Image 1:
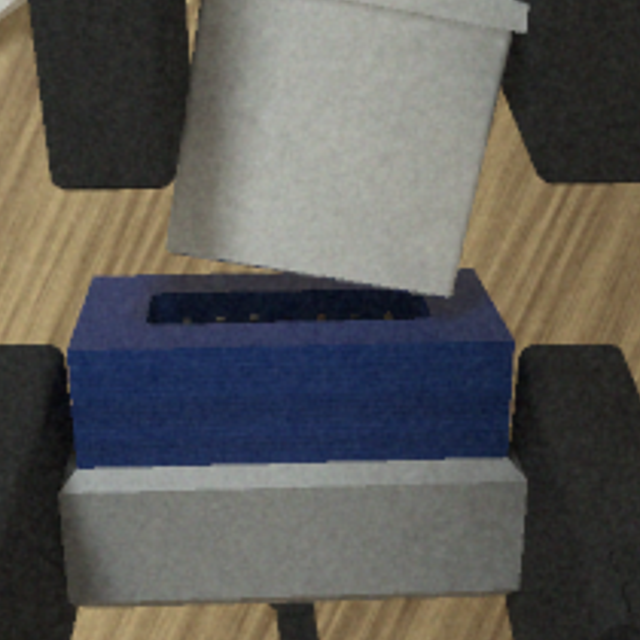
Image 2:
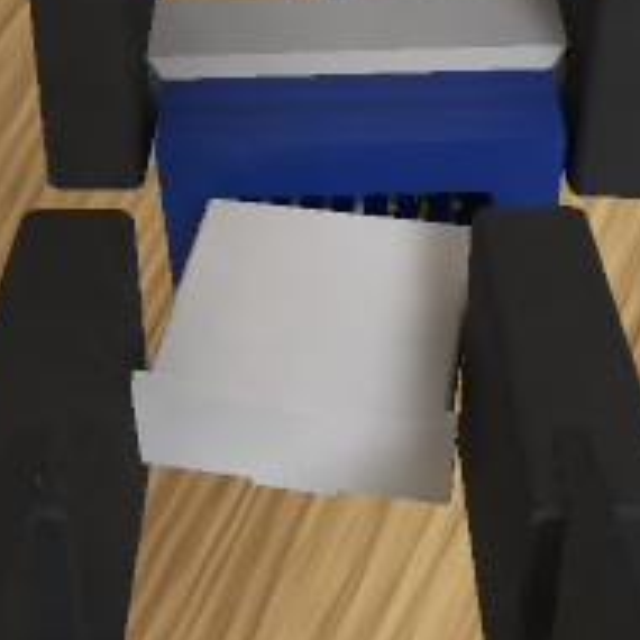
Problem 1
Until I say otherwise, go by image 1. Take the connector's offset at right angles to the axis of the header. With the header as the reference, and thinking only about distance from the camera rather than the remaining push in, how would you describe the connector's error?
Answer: Closer to the camera than the target

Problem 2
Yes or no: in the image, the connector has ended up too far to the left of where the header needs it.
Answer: No

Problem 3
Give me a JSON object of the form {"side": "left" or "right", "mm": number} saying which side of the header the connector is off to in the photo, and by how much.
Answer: {"side": "right", "mm": 2}

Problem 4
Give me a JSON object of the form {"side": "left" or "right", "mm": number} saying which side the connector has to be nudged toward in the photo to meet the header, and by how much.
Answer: {"side": "left", "mm": 2}

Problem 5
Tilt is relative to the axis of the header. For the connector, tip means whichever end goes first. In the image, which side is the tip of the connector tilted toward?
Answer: Left
